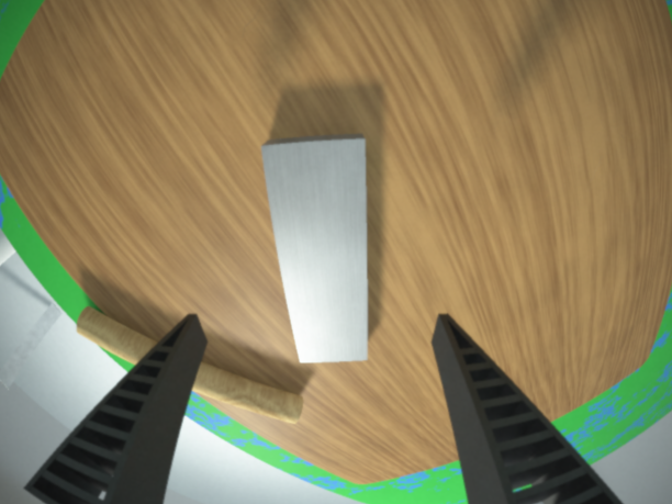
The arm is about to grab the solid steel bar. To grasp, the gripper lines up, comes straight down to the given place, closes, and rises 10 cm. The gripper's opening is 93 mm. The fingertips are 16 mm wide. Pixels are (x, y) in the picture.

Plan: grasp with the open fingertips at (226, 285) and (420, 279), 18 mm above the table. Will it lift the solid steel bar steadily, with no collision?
No
